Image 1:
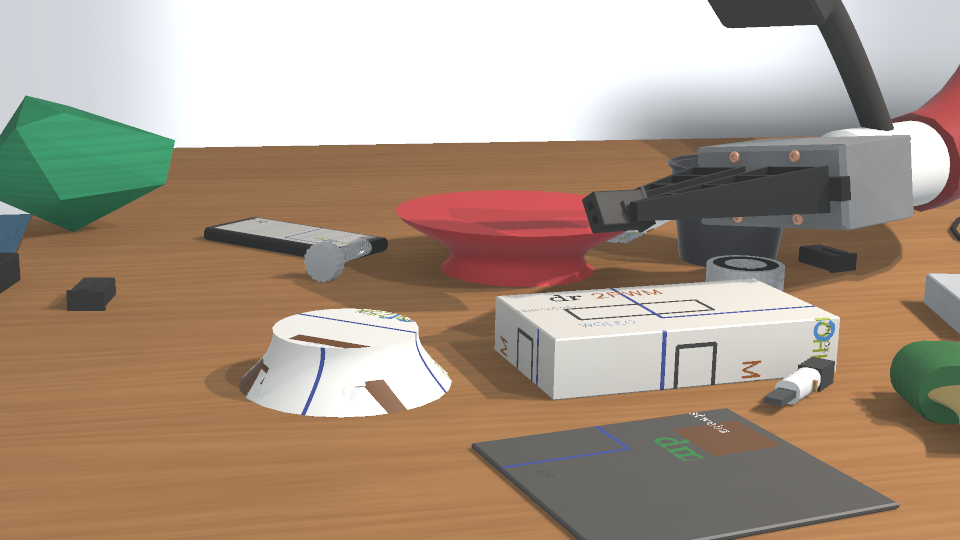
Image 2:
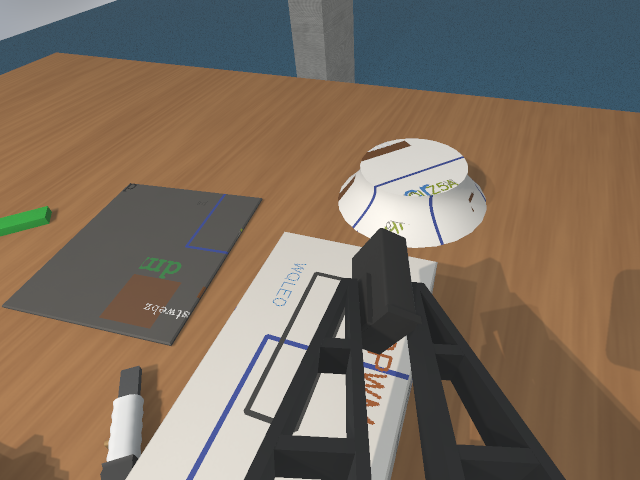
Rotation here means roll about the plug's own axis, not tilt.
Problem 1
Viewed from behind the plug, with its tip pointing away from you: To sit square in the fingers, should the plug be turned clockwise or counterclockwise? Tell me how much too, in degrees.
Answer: 25° counterclockwise
